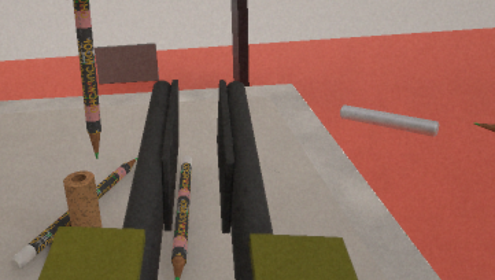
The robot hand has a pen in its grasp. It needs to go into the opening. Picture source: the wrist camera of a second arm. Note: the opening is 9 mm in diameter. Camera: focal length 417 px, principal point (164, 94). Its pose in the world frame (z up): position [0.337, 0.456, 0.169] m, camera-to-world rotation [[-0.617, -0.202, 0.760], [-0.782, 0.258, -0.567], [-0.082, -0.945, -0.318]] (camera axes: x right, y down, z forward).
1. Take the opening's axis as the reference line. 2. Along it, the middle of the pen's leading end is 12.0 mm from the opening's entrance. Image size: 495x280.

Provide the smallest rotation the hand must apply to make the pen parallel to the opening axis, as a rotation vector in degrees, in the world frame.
[-3, -1, 0]

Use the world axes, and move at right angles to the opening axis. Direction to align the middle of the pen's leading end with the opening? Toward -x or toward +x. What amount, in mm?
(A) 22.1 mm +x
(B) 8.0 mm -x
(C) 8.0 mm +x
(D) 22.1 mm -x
C

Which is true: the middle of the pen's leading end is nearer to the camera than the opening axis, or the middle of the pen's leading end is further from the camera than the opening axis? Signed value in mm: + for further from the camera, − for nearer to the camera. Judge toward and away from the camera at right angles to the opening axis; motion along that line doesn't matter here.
-3.2

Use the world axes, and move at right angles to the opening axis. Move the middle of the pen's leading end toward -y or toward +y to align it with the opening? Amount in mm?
10.1 mm +y

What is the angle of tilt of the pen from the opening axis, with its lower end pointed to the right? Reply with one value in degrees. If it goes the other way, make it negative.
-2

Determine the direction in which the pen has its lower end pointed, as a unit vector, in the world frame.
[-0.02, 0.06, -1.00]

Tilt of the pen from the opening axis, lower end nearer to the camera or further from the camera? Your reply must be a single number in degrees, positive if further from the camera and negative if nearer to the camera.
-2

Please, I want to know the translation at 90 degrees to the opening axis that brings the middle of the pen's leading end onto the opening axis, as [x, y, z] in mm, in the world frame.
[8.0, 10.1, 0.0]
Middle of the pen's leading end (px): (97, 159)
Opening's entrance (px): (78, 178)
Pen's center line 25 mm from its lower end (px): (93, 119)
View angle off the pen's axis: 66 degrees
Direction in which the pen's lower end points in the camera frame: [0.05, 0.96, 0.27]
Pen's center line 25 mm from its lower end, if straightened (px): (91, 120)
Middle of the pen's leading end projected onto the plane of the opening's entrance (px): (99, 176)
